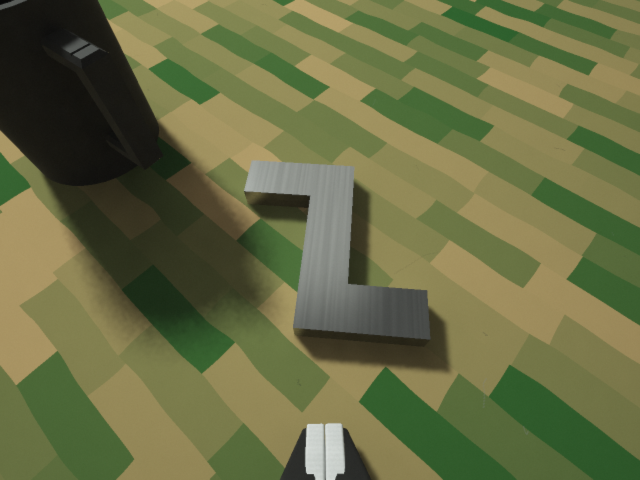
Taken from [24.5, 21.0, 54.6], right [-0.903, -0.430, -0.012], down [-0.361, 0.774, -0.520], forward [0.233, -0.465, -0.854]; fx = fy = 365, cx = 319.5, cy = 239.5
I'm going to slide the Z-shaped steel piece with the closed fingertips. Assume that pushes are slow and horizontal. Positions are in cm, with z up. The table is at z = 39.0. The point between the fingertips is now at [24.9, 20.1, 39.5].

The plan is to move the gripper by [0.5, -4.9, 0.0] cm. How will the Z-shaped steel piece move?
It slides, and turns counterclockwise by about 10° (seen from above).
